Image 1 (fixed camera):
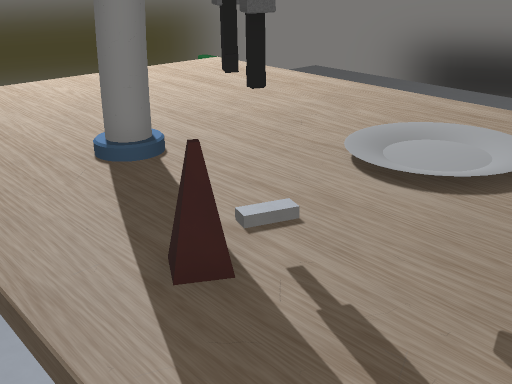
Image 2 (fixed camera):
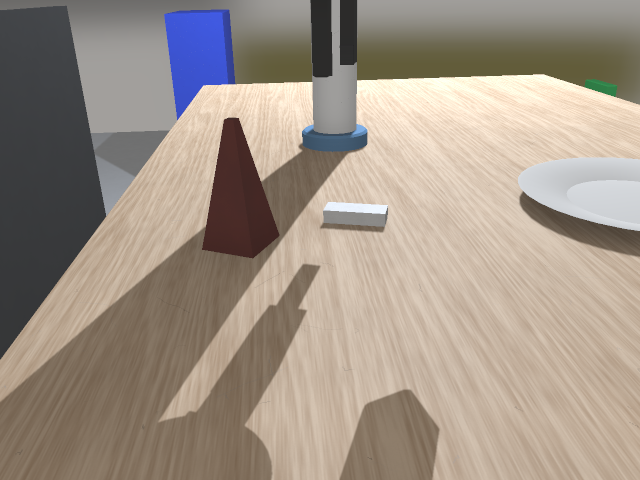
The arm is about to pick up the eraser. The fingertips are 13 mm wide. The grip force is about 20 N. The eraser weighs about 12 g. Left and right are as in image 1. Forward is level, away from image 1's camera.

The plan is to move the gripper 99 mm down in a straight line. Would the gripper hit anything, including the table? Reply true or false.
false
